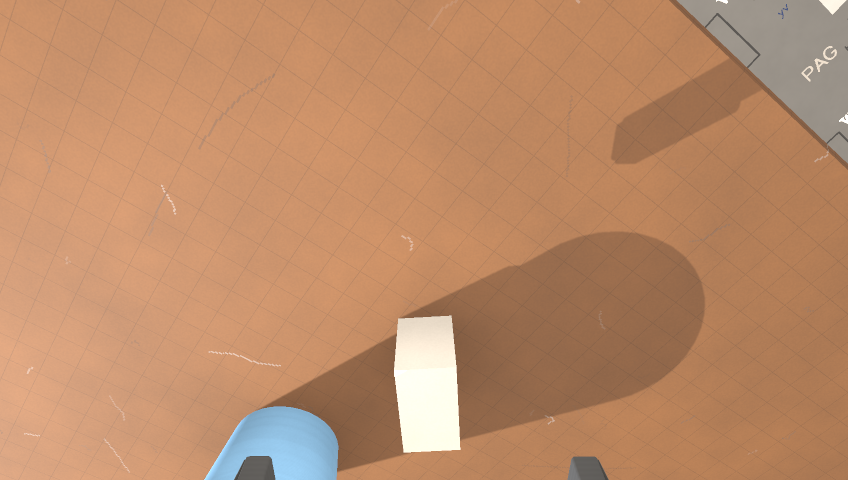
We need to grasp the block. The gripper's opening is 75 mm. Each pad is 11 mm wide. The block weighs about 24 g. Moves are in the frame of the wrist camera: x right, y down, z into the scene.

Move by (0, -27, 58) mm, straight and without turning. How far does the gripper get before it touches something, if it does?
All the way
